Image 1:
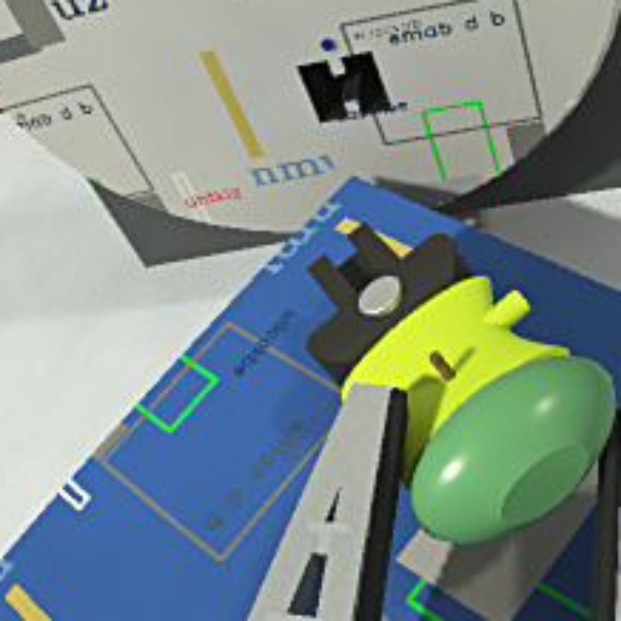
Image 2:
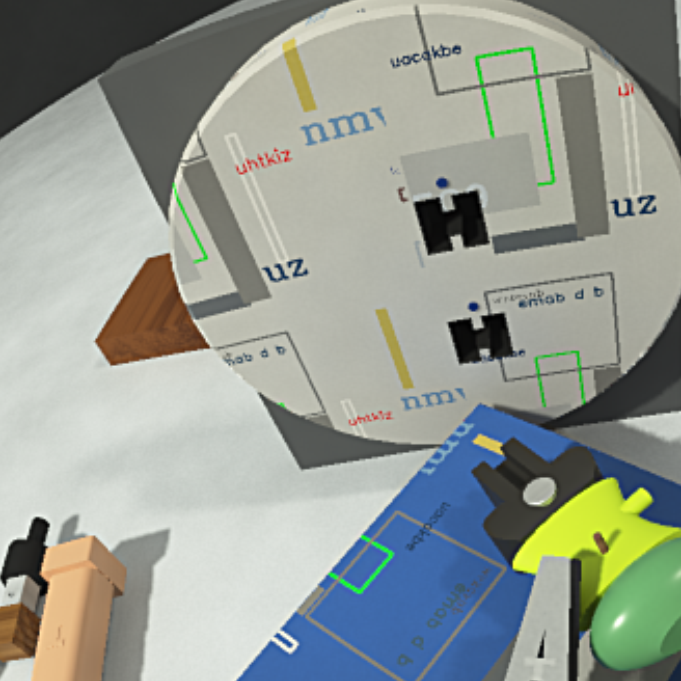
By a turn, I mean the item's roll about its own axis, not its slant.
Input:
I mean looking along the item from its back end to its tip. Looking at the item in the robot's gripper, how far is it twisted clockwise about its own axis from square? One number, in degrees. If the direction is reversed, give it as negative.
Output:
-35.0
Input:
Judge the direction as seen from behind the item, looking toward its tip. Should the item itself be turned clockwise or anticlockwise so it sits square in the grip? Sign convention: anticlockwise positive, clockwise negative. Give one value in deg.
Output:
-35.0
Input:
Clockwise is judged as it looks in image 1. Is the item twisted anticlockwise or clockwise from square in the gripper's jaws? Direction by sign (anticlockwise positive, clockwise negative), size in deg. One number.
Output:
35.0
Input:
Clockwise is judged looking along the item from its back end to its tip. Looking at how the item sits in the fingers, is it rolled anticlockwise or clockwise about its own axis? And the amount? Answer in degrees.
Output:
35.0° anticlockwise
